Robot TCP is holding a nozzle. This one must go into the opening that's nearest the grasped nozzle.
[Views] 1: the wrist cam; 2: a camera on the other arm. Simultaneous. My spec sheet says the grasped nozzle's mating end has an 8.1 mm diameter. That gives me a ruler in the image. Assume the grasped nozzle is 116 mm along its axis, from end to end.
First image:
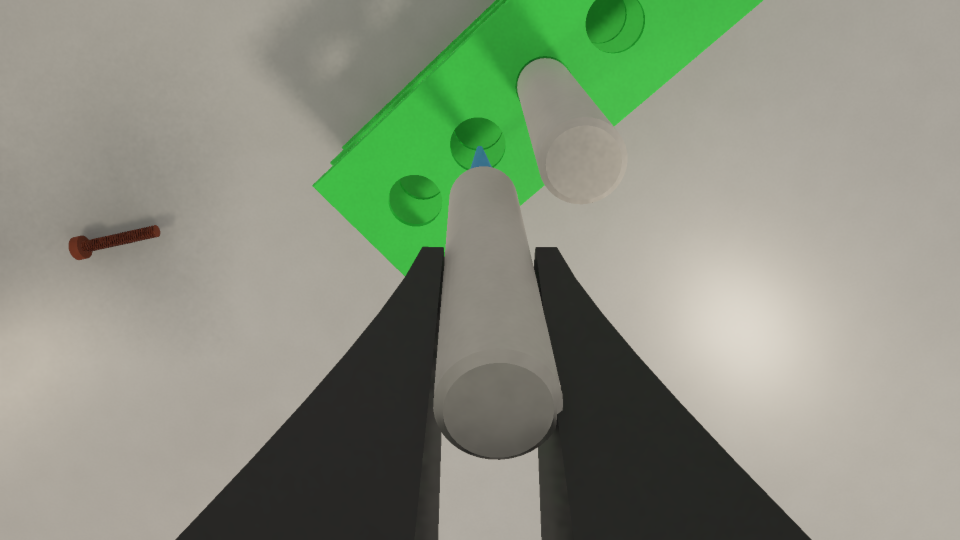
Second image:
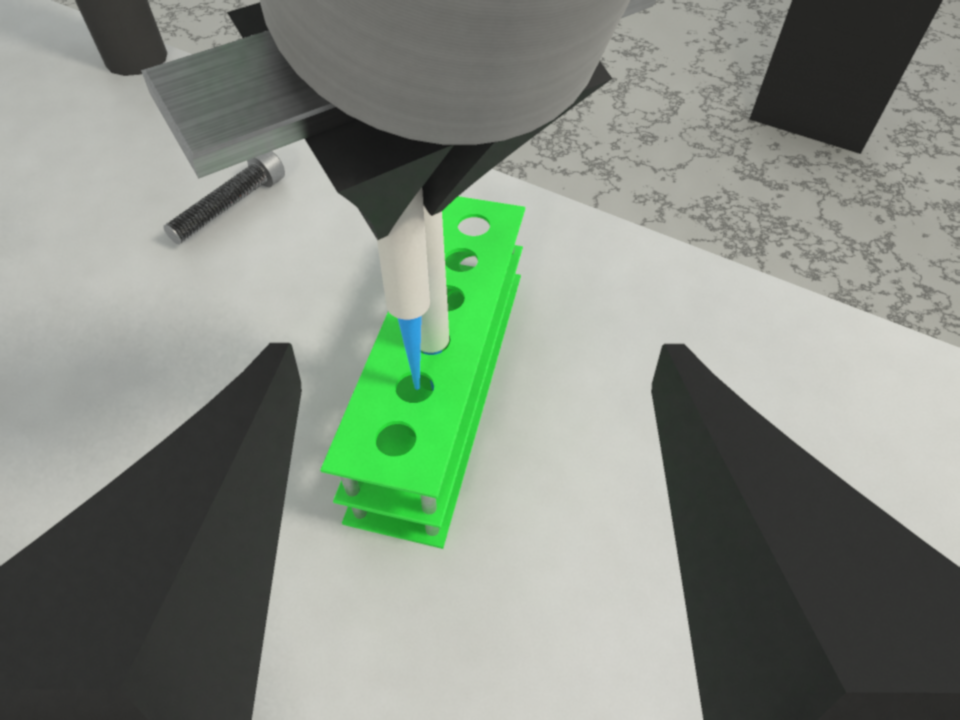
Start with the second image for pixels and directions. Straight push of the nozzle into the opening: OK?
Yes. It's lined up and straight, so push it straight in.
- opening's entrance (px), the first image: [477, 145]
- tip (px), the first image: [479, 149]
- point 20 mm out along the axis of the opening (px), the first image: [477, 165]
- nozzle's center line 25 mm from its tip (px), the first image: [481, 175]
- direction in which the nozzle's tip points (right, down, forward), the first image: [-0.02, -0.38, 0.93]
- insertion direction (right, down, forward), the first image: [0.00, -0.39, 0.92]
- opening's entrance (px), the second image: [414, 386]
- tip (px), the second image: [417, 387]
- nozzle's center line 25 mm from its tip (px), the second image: [412, 341]
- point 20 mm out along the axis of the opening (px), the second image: [409, 351]
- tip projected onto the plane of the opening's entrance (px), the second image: [417, 387]
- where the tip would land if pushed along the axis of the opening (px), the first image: [479, 148]
